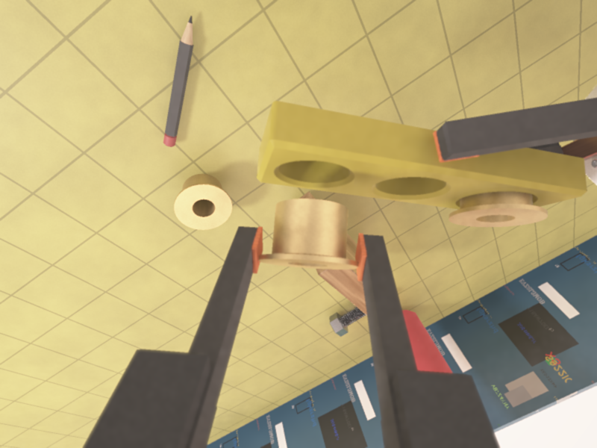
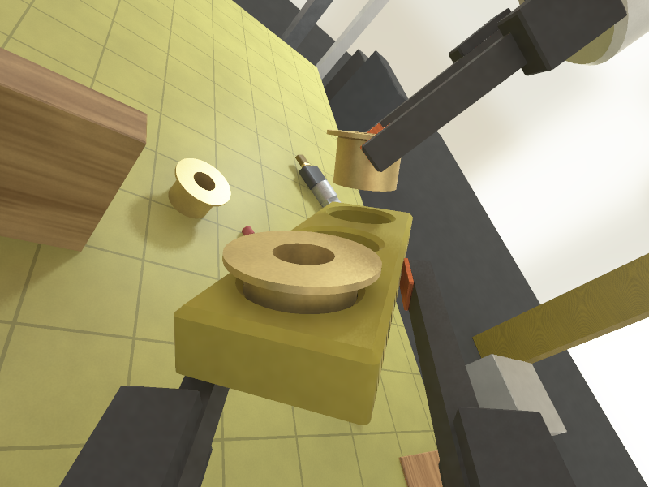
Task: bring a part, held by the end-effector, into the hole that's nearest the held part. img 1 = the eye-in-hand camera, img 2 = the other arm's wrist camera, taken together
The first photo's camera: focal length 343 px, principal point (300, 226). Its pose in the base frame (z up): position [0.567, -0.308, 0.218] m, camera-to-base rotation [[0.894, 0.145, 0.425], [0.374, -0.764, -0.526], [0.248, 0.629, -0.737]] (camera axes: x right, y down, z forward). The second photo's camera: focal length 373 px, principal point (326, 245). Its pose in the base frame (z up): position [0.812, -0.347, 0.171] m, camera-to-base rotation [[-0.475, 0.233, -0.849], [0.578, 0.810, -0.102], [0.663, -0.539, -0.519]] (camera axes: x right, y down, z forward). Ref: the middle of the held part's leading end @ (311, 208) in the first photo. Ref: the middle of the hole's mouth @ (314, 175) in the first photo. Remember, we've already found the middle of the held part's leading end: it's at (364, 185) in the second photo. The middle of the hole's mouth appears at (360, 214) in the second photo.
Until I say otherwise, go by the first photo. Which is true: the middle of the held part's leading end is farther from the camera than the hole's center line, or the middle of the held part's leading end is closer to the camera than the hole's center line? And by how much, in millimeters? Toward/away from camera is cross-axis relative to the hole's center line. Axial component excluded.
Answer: 0.0 mm

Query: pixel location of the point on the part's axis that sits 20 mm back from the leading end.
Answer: (308, 253)

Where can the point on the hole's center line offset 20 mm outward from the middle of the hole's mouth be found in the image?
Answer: (311, 218)

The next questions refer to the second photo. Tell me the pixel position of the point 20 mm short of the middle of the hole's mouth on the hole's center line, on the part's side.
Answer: (365, 175)

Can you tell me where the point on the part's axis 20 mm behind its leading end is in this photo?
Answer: (369, 144)

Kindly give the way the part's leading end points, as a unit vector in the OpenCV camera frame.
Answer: [-0.10, 0.94, 0.31]

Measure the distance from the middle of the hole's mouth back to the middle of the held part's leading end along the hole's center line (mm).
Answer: 15.3 mm

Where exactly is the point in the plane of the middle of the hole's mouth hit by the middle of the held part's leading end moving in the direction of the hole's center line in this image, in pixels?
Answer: (360, 214)

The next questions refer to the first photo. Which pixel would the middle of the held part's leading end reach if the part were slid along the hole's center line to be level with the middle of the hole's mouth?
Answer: (314, 175)
